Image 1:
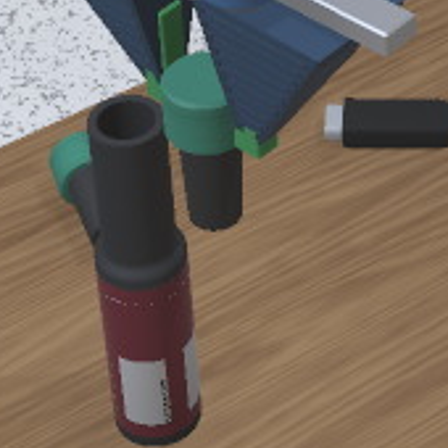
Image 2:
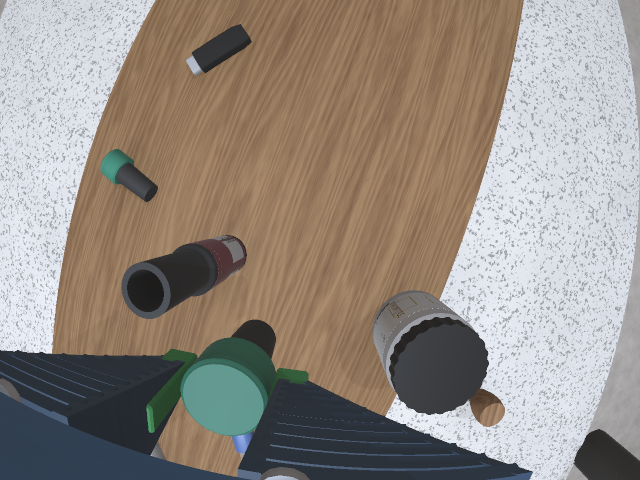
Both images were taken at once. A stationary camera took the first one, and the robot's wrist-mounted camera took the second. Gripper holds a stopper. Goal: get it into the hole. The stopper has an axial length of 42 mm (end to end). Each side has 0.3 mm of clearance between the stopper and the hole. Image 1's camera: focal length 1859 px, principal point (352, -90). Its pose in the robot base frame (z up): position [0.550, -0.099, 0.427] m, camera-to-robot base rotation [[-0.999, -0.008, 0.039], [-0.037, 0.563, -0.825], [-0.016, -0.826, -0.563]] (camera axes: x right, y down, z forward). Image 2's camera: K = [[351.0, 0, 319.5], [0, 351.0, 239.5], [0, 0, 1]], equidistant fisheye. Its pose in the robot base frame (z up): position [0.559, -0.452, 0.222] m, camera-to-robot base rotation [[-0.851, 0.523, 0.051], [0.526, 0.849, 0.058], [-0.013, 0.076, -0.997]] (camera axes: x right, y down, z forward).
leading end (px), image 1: (215, 212)
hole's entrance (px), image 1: (126, 120)
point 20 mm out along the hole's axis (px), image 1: (119, 59)
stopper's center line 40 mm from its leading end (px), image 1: (205, 84)
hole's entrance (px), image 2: (145, 291)
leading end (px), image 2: (256, 338)
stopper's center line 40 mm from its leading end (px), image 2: (224, 396)
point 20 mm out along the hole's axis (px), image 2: (114, 304)
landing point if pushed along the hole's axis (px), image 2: (256, 338)
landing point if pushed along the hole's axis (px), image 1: (215, 212)
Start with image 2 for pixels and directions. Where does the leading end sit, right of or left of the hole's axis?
right
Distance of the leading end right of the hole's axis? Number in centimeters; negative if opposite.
4.0
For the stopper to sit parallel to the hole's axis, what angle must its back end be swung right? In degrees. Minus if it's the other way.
0
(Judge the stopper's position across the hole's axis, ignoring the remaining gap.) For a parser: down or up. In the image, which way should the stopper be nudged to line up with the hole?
up
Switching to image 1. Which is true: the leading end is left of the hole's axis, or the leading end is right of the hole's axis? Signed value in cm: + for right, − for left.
2.0
